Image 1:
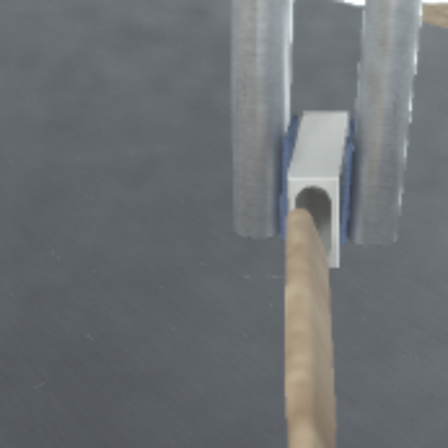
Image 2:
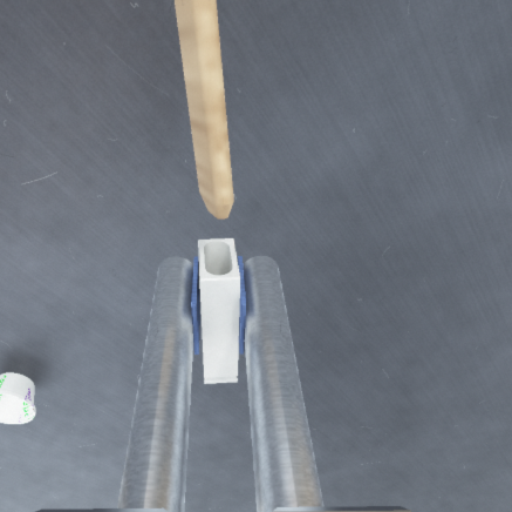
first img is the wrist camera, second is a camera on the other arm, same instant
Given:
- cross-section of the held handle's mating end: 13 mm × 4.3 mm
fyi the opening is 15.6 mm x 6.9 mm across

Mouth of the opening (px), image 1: (313, 225)
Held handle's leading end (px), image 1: (307, 228)
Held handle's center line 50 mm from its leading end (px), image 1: (311, 423)
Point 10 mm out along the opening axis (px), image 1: (309, 247)
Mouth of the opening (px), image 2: (217, 257)
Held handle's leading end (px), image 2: (217, 213)
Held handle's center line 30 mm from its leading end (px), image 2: (201, 60)
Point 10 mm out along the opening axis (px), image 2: (217, 223)
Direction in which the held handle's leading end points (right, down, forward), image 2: [0.11, 0.86, 0.50]
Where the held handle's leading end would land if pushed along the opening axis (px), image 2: (218, 272)
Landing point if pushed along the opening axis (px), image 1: (314, 192)

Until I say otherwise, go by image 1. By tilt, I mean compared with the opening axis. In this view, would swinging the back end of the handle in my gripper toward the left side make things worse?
No

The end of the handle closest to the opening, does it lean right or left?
It leans left.

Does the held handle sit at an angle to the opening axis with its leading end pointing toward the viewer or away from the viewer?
Toward

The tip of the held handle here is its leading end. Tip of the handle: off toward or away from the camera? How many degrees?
Toward, 7°

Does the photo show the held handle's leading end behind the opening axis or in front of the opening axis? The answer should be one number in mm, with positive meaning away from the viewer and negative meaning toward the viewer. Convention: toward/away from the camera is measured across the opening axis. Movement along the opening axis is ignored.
-6.5

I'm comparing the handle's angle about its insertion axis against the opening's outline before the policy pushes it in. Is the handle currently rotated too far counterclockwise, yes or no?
Yes.

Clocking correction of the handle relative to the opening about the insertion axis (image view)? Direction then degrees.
CW 19 deg
